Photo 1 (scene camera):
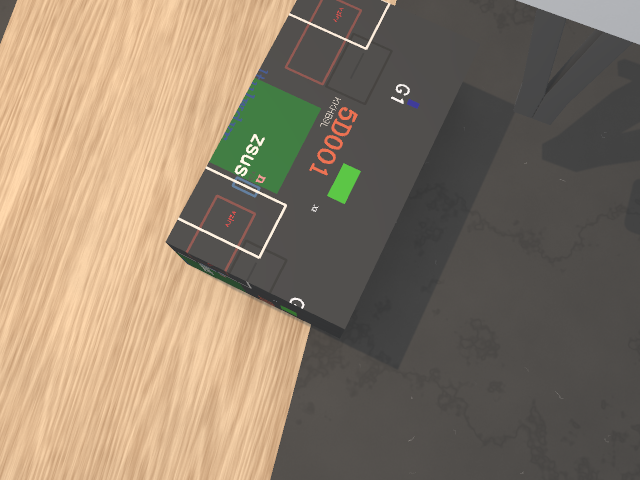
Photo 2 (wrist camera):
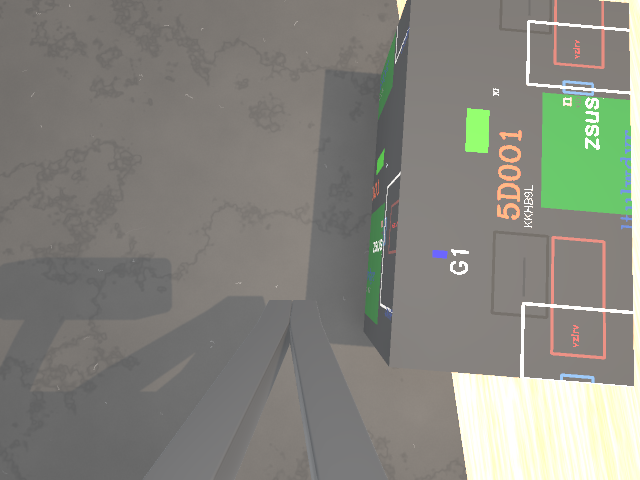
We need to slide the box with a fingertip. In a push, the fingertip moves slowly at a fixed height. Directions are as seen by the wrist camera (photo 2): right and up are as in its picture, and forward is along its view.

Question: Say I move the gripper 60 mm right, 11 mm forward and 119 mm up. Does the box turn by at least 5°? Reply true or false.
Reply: true

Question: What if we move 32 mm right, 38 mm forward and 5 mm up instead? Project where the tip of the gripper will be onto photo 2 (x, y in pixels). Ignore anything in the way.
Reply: (356, 285)

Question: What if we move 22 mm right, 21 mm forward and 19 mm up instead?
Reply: (341, 261)

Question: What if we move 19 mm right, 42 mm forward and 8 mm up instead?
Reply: (333, 279)

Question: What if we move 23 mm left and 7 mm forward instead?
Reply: (244, 306)
